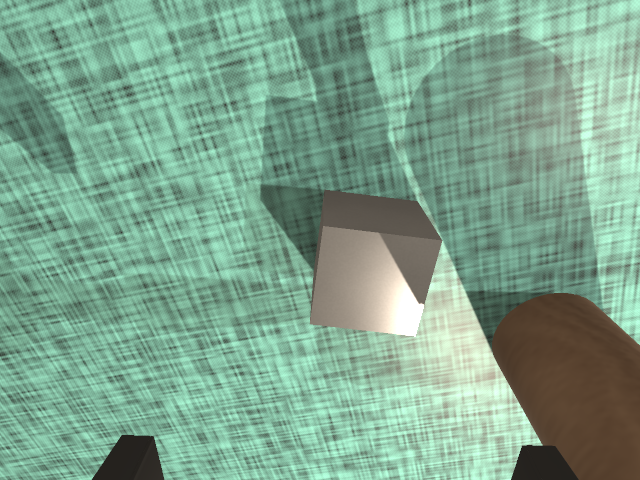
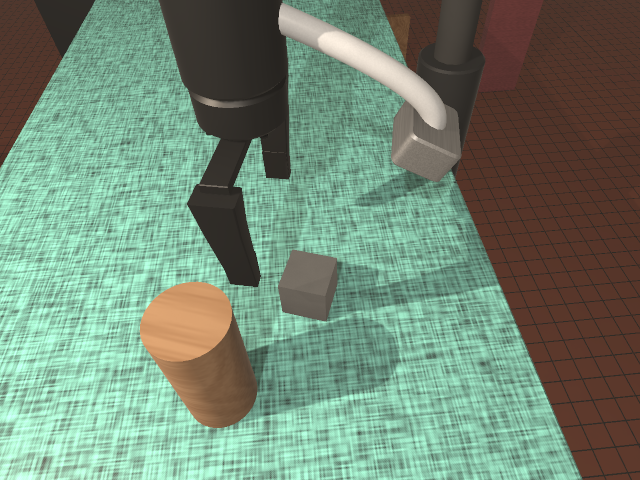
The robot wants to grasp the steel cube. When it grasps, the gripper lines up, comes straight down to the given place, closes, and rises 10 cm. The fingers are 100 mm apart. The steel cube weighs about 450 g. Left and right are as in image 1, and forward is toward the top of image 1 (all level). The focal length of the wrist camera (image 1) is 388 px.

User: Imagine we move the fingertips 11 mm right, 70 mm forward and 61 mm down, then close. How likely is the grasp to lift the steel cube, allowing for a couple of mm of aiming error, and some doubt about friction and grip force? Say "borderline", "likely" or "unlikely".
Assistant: unlikely

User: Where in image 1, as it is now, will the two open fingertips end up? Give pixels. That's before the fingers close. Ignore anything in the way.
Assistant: [224, 164] and [512, 168]
